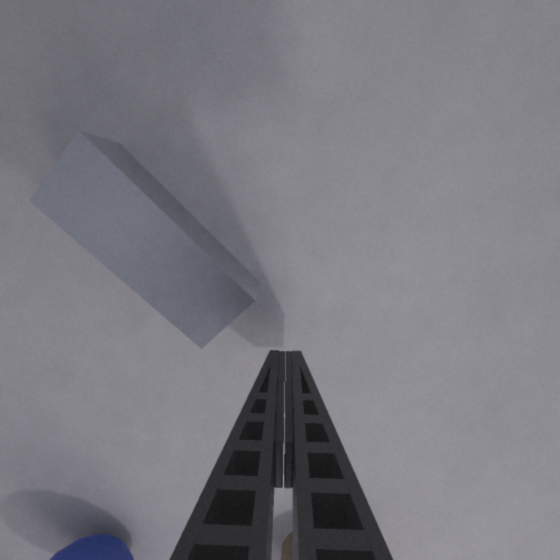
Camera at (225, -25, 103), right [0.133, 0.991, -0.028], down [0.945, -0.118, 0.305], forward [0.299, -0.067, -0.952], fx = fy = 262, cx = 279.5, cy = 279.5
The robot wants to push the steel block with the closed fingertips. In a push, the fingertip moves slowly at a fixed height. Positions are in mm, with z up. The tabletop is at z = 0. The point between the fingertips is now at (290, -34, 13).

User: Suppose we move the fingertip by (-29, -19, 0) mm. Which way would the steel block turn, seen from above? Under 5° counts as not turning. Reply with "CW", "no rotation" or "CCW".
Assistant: no rotation
